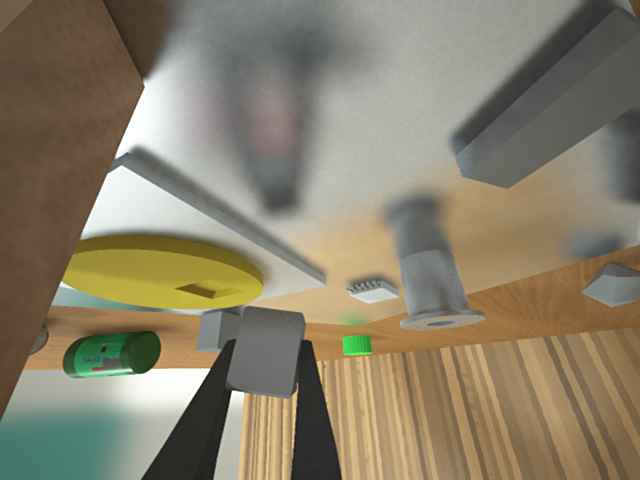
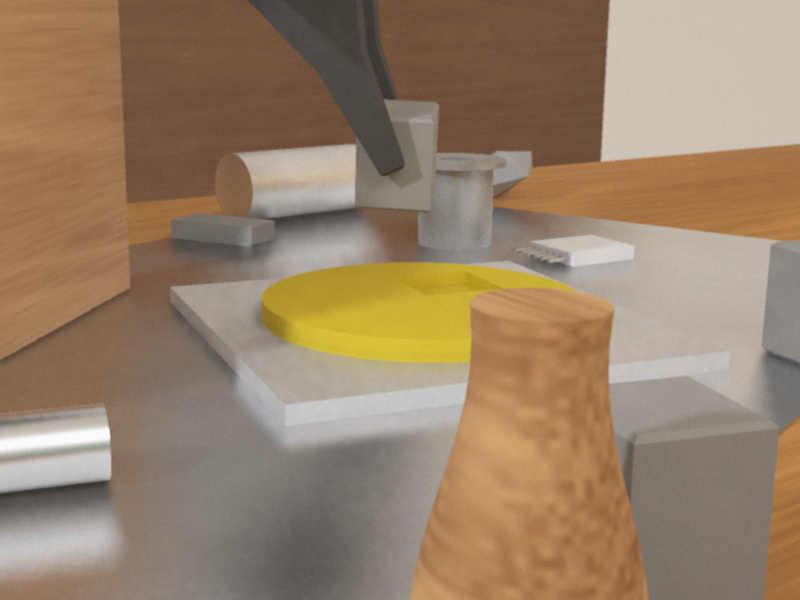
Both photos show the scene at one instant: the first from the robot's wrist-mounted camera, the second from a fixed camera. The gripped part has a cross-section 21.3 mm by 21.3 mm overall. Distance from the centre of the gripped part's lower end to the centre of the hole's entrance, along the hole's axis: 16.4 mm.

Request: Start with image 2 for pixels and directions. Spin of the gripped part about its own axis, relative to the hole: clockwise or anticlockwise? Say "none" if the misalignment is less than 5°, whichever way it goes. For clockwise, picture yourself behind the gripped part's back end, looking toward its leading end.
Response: clockwise
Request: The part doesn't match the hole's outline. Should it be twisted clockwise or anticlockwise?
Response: anticlockwise
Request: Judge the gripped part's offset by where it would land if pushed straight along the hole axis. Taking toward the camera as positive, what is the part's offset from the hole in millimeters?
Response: -35.9 mm
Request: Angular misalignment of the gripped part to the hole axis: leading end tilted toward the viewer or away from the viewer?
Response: away
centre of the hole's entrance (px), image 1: x=210, y=290
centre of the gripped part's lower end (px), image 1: x=278, y=314
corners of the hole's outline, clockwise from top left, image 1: x=173, y=288, x=208, y=279, x=244, y=291, x=211, y=299
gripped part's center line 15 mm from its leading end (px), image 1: x=270, y=355
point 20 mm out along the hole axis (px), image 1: x=203, y=334
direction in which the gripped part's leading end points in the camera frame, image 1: [0.12, -0.89, 0.43]
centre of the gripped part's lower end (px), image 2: x=395, y=199
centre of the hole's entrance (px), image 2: x=447, y=282
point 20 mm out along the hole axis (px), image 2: x=448, y=207
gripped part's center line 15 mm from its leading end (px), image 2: x=397, y=149
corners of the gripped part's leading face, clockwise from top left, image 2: x=366, y=187, x=431, y=191, x=426, y=212, x=358, y=208
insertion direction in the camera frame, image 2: [-0.01, 0.97, 0.23]
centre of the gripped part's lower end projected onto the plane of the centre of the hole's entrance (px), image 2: x=395, y=254
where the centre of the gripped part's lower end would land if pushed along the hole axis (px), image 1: x=279, y=274
